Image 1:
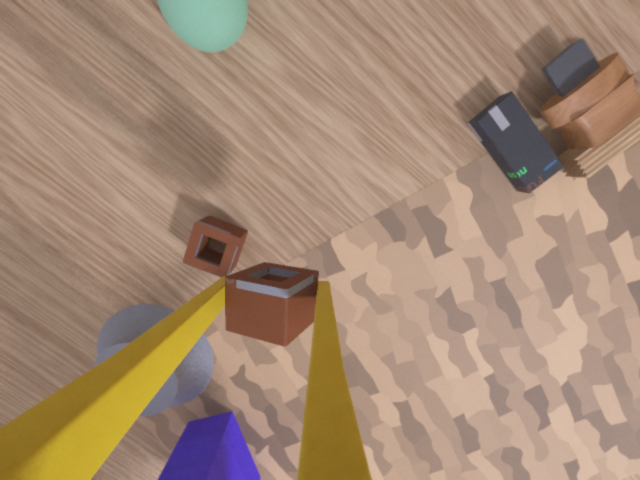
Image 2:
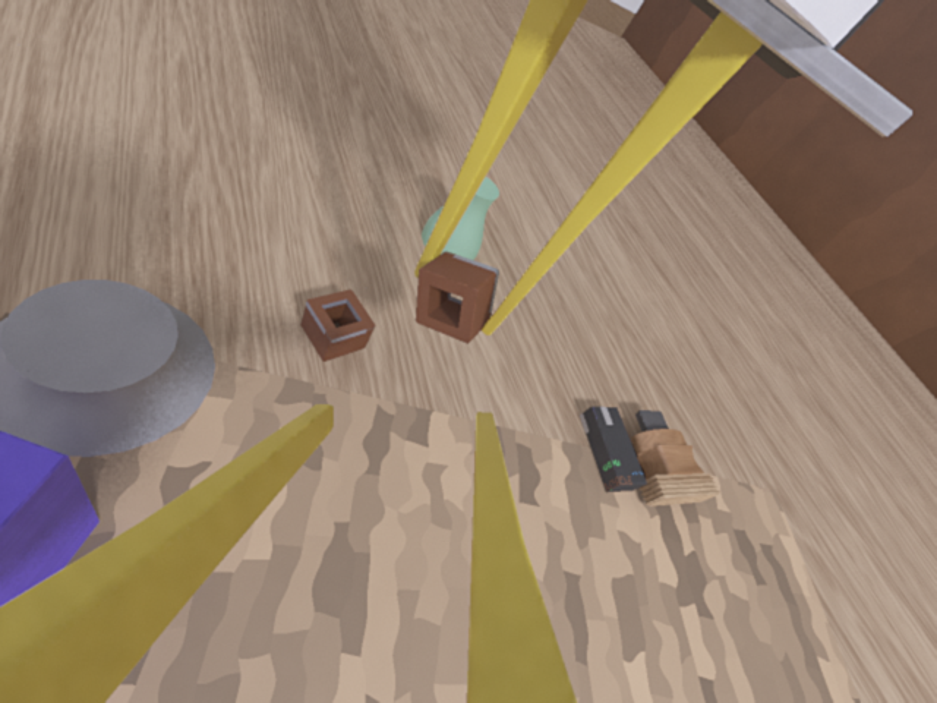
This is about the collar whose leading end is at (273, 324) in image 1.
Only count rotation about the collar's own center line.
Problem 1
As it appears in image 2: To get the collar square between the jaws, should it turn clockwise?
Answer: yes
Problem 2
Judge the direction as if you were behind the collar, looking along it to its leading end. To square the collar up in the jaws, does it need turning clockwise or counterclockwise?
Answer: counterclockwise
